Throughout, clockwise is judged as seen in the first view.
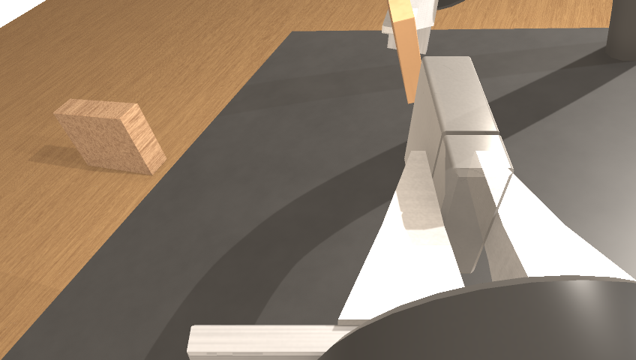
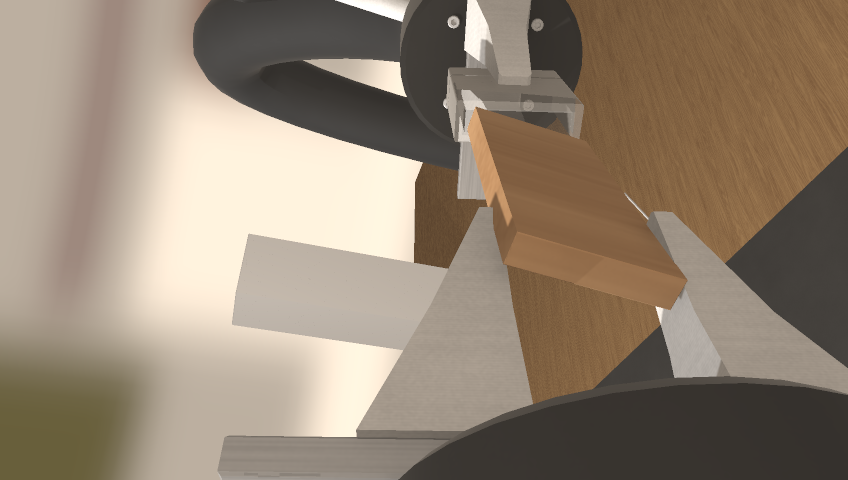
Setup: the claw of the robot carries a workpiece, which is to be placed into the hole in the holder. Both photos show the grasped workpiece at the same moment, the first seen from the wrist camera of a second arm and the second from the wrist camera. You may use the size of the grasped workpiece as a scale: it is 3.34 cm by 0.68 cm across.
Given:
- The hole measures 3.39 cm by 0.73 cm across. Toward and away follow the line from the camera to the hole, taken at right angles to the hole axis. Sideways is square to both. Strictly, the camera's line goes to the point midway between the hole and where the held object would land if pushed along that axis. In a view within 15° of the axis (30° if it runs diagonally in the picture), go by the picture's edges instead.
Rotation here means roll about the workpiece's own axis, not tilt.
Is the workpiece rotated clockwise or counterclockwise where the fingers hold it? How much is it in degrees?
counterclockwise, 16°

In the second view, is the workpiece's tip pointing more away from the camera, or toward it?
away

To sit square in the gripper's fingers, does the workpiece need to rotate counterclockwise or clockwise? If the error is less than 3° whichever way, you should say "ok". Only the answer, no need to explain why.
clockwise
